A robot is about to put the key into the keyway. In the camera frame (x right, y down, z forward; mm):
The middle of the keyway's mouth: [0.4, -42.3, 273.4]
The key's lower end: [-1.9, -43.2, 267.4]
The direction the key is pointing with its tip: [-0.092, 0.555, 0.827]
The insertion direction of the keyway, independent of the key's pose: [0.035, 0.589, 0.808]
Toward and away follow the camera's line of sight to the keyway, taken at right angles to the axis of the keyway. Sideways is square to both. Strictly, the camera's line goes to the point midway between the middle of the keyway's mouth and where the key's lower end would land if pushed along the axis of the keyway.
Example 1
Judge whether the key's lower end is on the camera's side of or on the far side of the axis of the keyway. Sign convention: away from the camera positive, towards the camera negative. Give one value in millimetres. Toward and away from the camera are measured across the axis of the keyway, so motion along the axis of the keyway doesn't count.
-3
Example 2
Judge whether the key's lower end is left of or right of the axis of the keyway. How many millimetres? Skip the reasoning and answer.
Left, 2 mm
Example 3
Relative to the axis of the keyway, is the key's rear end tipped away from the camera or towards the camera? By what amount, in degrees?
Towards, 2.5 degrees
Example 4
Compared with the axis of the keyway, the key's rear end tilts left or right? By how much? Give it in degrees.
Right, 7.2 degrees
